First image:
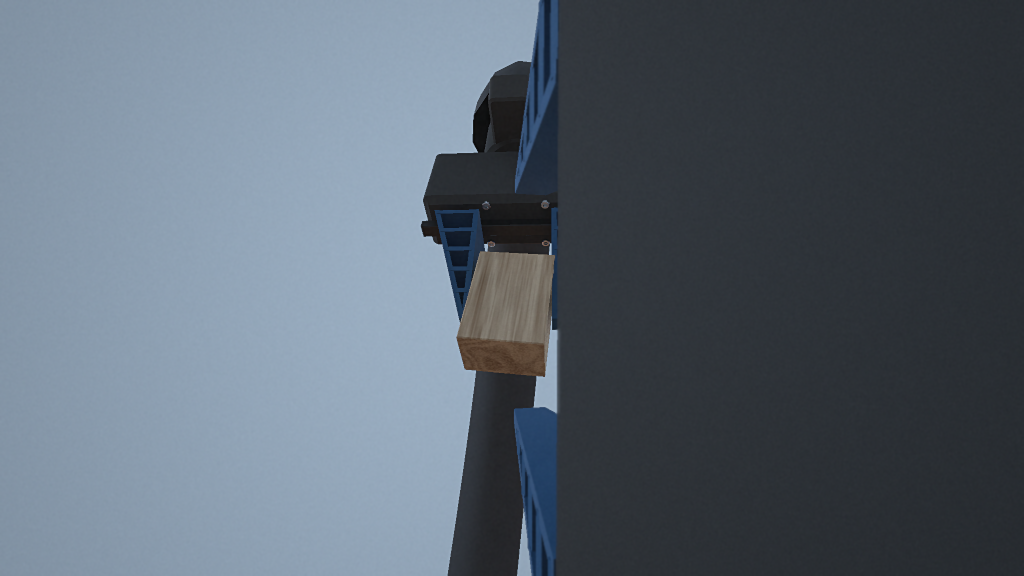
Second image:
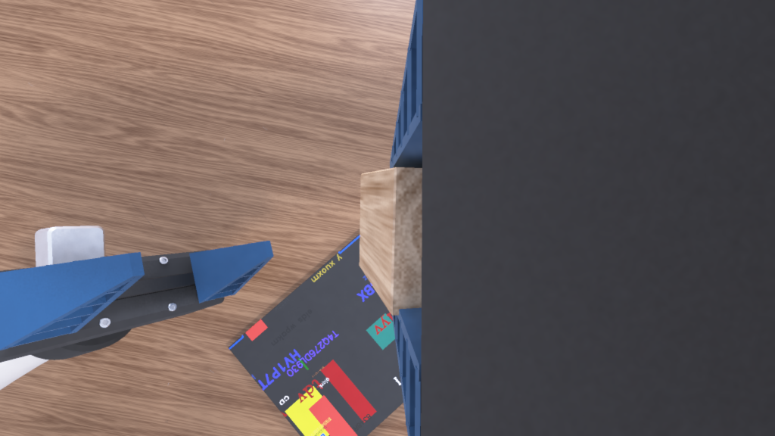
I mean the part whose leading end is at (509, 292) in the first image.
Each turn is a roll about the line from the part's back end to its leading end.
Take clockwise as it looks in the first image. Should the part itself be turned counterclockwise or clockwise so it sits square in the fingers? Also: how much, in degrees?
counterclockwise, 5 degrees
